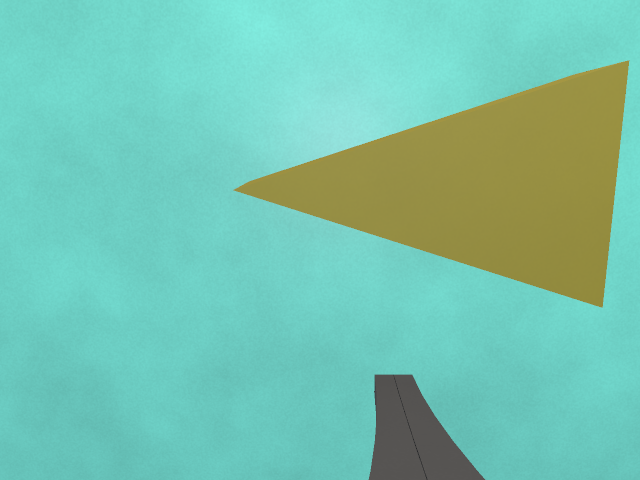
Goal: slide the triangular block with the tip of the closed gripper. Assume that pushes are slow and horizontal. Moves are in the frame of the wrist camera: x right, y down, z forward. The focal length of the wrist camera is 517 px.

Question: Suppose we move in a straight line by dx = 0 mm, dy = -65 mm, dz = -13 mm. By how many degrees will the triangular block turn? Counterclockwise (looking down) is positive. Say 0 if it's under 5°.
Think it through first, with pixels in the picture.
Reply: The push goes from (392, 381) to (397, 175).
In the picture, it goes mostly up.
The center of mass is at (471, 184).
The push's line passes left of the center of mass.
Pushing up, left of the center of mass, turns it clockwise.
Answer: -26
